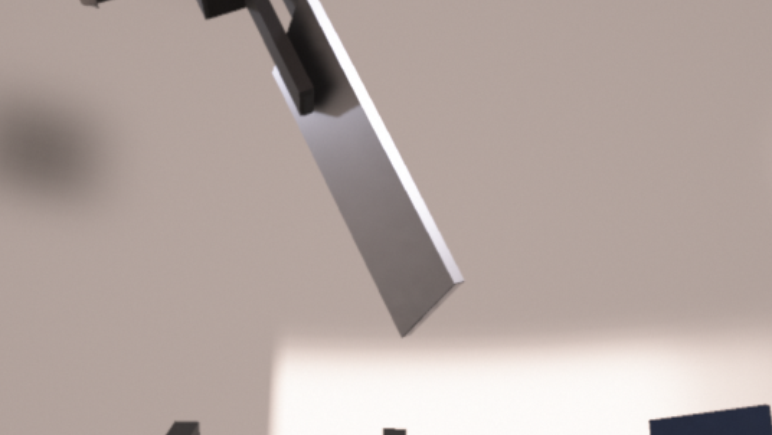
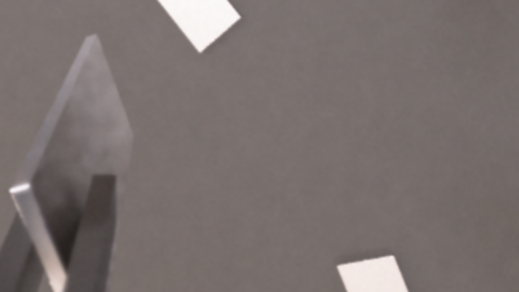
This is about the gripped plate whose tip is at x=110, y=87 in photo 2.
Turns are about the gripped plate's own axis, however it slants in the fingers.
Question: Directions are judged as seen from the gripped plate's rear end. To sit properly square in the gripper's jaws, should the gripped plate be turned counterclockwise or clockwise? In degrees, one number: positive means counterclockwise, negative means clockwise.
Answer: -19.5

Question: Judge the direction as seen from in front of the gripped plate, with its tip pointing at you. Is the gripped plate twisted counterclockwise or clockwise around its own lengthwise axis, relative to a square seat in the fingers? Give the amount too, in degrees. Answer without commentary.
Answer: 19.5 degrees clockwise

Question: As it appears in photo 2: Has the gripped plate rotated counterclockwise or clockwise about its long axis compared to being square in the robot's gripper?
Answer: counterclockwise

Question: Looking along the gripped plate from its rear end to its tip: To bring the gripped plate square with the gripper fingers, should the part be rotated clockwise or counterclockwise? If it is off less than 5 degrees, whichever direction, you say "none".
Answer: clockwise
